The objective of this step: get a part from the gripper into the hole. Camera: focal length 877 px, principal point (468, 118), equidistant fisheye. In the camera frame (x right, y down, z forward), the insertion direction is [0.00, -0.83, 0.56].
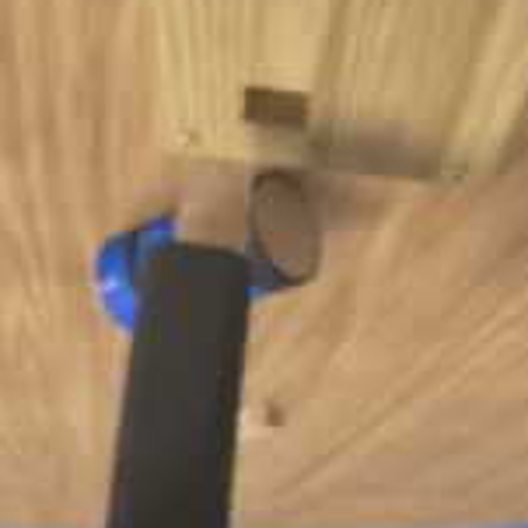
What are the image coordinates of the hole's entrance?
(274, 107)
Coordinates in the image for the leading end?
(221, 177)
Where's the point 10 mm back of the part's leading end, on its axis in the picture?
(212, 233)
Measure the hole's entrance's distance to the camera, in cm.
14.5 cm
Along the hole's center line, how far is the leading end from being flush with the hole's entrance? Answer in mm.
12.0 mm
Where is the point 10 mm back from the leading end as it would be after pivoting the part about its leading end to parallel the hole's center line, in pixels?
(212, 233)
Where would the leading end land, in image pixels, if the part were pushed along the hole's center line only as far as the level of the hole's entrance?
(232, 115)
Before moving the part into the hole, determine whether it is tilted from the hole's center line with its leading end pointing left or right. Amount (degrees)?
Left, 0.1°
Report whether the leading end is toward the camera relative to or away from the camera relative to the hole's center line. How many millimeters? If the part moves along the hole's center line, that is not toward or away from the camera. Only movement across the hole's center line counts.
Away, 4.4 mm
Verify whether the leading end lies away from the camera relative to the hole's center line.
Yes
